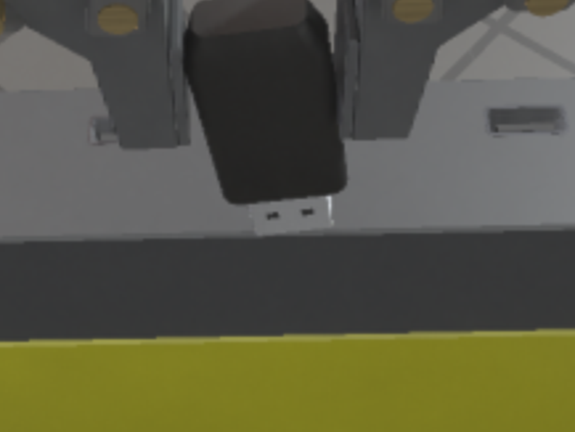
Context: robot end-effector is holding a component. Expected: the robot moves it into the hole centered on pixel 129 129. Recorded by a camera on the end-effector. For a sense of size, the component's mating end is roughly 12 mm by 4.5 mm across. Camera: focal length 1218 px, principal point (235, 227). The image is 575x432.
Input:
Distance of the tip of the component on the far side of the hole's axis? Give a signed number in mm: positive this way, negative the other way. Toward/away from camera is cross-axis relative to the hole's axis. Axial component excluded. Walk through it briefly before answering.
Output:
Tip at (293, 220), hole at (129, 129)
Gap along the axis ≈ 3.4 mm
Pushed straight in, it lands at (293, 231)
Its miss has a component of 114.4 px closer to the camera
Scale that way ≈ 5.0 px/mm
Offset = 114.4 / 5.0 = 22.9 mm
Final answer: -22.9
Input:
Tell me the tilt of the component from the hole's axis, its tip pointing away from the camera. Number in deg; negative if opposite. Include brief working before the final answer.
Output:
If it were straight, the component would be seen about 33° from end-on
It's seen about 31° from end-on
Its top leans 33 - 31 = 2° closer to the camera, so its tip points farther from the camera
Final answer: 2
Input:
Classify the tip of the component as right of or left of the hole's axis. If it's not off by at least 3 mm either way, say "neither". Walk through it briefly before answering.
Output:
Tip at (293, 220), hole at (129, 129)
Gap along the axis ≈ 3.4 mm
Pushed straight in, it lands at (293, 231)
Its miss has a component of 155.5 px right
Scale that way ≈ 6.11 px/mm
Offset = 155.5 / 6.11 = 25.5 mm
Final answer: right
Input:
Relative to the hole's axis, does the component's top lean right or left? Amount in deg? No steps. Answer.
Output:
left, 7°
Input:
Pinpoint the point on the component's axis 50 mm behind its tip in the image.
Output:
(248, 12)
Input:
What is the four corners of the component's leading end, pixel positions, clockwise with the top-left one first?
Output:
(254, 211), (330, 203), (332, 228), (256, 236)
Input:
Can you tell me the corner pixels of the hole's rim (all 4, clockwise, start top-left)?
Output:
(92, 118), (166, 116), (166, 140), (91, 142)
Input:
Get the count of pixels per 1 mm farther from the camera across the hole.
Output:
4.7
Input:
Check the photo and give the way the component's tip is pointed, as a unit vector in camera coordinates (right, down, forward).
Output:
[0.15, 0.50, 0.85]
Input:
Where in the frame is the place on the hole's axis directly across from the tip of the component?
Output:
(127, 116)
